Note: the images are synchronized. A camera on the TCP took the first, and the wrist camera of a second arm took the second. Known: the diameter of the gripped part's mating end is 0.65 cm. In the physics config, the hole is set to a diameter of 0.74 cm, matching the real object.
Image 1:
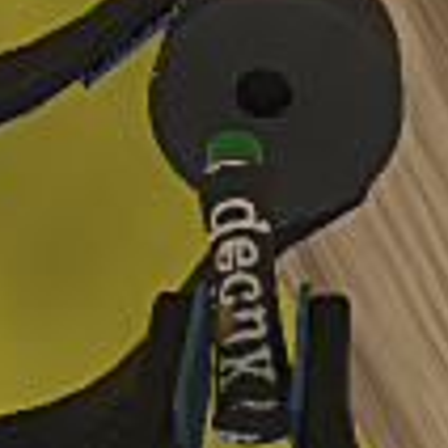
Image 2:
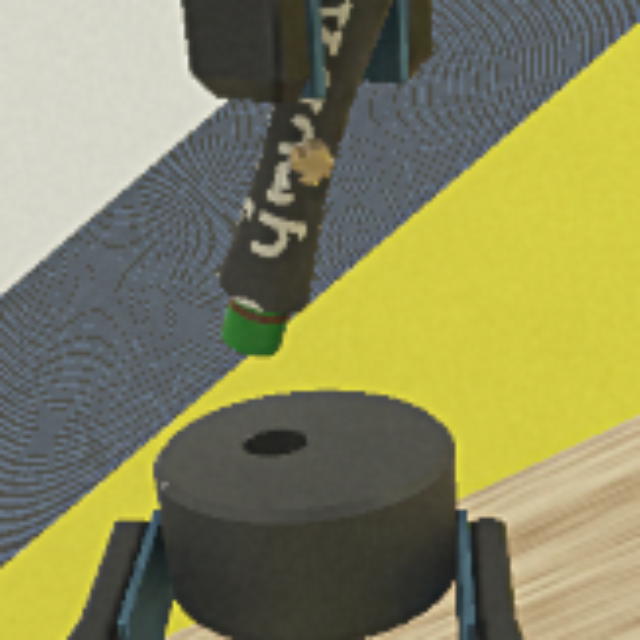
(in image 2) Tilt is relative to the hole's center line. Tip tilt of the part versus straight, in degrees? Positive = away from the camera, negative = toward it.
+10°

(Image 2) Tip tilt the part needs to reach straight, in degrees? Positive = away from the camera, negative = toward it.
-10°

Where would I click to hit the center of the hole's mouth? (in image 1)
[262, 95]

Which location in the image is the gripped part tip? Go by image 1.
[233, 147]

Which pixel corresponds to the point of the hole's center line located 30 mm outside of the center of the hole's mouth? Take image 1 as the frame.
[242, 218]

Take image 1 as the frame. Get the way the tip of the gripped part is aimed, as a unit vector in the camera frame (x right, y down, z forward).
[-0.13, -0.81, 0.57]

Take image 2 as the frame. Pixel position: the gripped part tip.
[250, 342]

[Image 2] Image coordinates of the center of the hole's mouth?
[275, 441]

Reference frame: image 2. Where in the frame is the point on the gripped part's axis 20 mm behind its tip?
[297, 161]

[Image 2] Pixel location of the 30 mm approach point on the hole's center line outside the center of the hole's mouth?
[246, 168]

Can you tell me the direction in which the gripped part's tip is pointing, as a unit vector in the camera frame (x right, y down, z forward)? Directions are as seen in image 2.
[-0.30, 0.78, 0.55]

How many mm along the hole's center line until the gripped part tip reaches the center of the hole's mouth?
13 mm

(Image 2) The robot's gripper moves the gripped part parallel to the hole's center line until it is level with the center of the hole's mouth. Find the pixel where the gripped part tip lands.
[263, 451]

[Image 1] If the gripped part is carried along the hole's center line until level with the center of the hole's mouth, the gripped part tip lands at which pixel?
[242, 100]

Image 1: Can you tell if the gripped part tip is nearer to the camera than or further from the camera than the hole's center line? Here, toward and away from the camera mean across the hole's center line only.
Further

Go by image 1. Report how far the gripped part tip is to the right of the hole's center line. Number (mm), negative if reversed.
-2

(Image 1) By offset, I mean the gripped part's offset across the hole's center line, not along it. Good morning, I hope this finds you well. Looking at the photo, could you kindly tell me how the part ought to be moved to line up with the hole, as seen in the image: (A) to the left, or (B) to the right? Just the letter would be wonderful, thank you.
B
